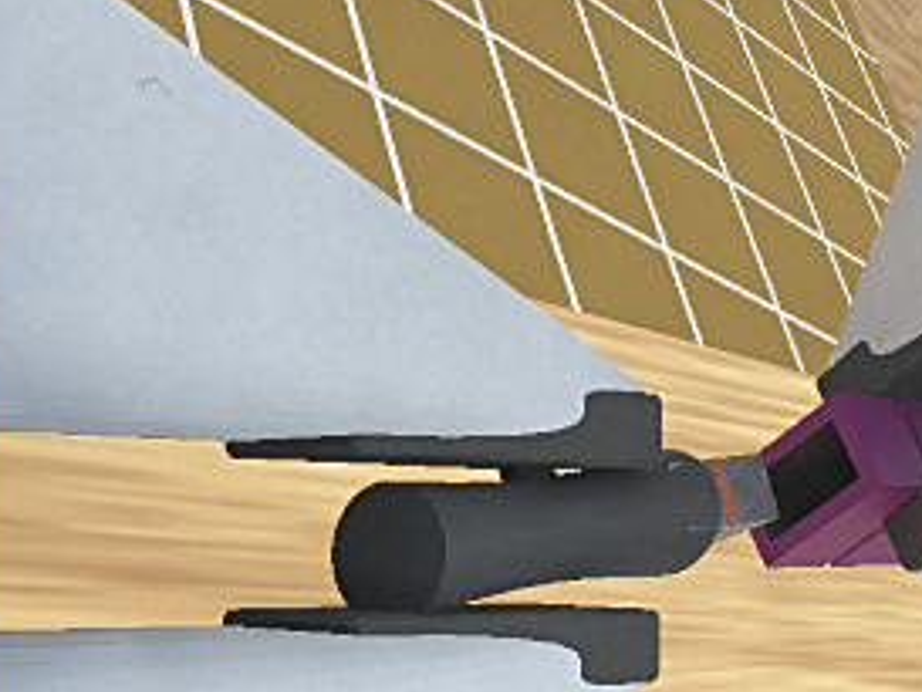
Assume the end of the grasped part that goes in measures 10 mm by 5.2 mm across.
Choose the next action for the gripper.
Swing the grasped part's tail end 6.9° up in the image and 5.0° towards the camera, pivoting on its tip. Turn it 13.6° counterclockwise, as seen from its tail end. Shift the grasped part 2 mm up in the image and 1 mm towards the camera. Then slide it straight in.
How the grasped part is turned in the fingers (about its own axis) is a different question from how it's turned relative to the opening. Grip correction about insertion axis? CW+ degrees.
+16.7°
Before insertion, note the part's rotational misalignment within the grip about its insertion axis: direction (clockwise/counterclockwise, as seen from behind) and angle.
Counterclockwise, 16.7°
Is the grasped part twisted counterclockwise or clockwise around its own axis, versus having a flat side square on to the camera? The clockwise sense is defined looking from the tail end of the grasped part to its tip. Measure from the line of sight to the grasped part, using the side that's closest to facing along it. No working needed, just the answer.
Counterclockwise
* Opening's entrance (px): [801, 481]
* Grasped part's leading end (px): [729, 503]
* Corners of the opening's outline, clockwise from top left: [744, 484], [831, 418], [860, 477], [771, 542]
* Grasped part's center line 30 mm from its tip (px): [415, 549]
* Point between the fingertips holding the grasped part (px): [591, 537]
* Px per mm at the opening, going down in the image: 12.2
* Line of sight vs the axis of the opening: 36.2°
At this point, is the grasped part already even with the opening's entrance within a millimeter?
No
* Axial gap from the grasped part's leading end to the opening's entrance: 9 mm
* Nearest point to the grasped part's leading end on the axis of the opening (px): [735, 478]
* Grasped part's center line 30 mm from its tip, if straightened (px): [441, 496]
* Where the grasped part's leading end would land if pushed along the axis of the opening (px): [794, 505]
